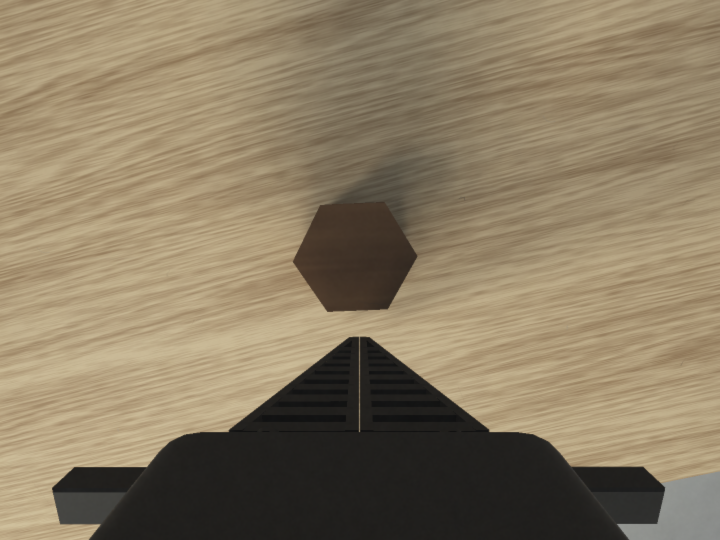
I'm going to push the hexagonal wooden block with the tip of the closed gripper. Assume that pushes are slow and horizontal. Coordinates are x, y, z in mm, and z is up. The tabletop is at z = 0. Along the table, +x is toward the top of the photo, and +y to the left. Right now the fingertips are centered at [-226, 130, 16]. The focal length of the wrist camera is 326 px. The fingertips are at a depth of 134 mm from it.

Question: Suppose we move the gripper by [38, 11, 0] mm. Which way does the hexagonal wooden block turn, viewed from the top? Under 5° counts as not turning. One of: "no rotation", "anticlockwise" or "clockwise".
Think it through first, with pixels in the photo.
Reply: The push goes from [359, 345] to [329, 252].
In the photo, it goes mostly up.
The center of mass is at [355, 252].
The push's line passes left of the center of mass.
Pushing up, left of the center of mass, turns it clockwise.
Answer: clockwise

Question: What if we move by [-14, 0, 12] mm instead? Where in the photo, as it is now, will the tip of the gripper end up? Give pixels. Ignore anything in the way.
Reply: [359, 394]

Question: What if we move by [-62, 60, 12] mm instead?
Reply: [214, 497]

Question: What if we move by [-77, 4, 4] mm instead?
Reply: [351, 510]
